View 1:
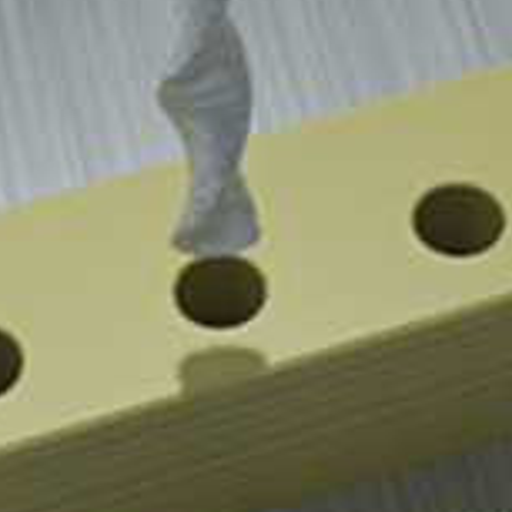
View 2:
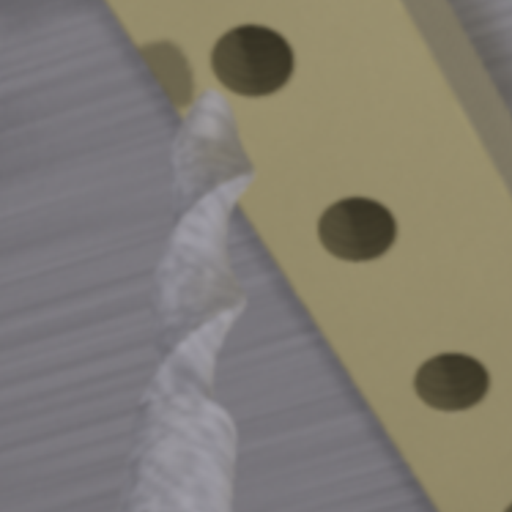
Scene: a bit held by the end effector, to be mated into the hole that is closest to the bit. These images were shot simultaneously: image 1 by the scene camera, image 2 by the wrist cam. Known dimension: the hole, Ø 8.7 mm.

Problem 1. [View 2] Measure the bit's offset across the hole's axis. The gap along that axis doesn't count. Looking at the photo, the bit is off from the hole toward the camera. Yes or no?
No

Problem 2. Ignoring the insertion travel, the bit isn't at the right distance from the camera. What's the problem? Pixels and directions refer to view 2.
It's too far from the camera.

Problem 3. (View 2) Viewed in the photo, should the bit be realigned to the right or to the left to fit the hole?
Right

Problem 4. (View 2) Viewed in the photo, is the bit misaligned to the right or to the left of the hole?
Left

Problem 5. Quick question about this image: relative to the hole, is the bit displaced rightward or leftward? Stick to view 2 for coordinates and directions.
It's displaced leftward.
